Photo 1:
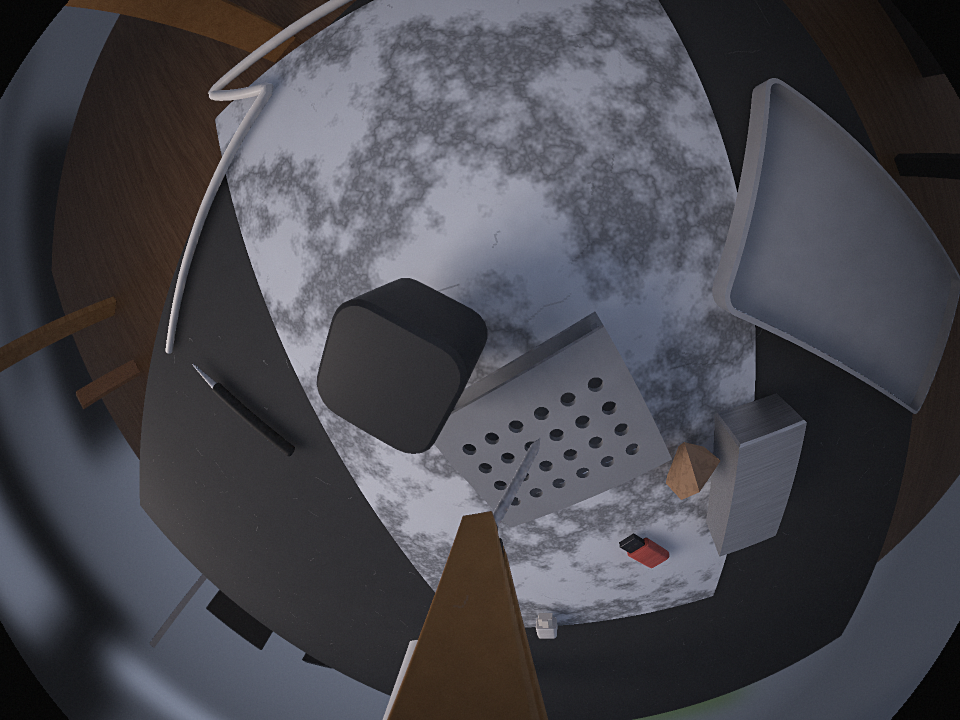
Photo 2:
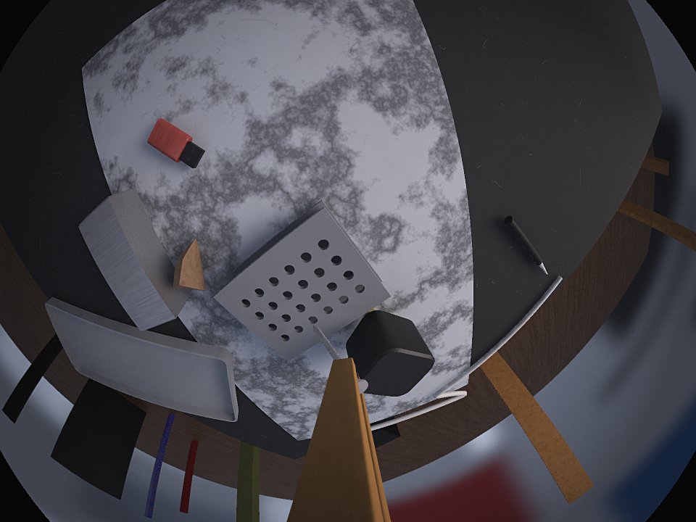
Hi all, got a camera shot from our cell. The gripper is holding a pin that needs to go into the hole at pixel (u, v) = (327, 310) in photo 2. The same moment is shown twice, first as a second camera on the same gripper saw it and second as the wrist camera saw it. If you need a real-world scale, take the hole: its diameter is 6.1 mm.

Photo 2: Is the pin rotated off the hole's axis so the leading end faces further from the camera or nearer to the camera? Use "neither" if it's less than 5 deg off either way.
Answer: further

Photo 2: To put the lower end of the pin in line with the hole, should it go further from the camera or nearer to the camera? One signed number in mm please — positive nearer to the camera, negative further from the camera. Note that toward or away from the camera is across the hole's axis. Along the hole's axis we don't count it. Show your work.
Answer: Photo 2: leading end at [313, 325], hole at [327, 310]
Photo 1: leading end at [539, 438], hole at [516, 426]
Let g be the gap along the axis, d the offset away from photo 2's camera, and s the offset to the right in photo 2
s ≈ -9.7 mm
In photo 2 it looks 7.7 mm out along the axis: 0.6 g + 0.8 d + 0.04 s = 7.7
In photo 1 it looks 3.0 mm out along the axis: 0.55 g - 0.82 d + 0.11 s = 3.0
Solving: g = 10.6 mm, d = 2.2 mm
Answer: 2.2

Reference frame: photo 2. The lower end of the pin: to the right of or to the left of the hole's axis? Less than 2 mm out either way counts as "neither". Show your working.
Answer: Leading end at [313, 325], hole at [327, 310]
Gap along the axis ≈ 10.7 mm
Pushed straight in, it lands at [312, 314]
Its miss has a component of 15.6 px to the left
Scale that way ≈ 1.61 px/mm
Offset = 15.6 / 1.61 = 9.7 mm
Answer: left
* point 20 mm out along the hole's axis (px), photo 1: [511, 457]
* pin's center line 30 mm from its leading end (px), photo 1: [507, 498]
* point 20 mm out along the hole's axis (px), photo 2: [331, 331]
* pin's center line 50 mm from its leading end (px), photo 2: [352, 378]
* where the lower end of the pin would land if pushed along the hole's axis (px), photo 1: [540, 422]

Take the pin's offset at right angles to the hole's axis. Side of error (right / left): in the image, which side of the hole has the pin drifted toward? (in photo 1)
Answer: Right
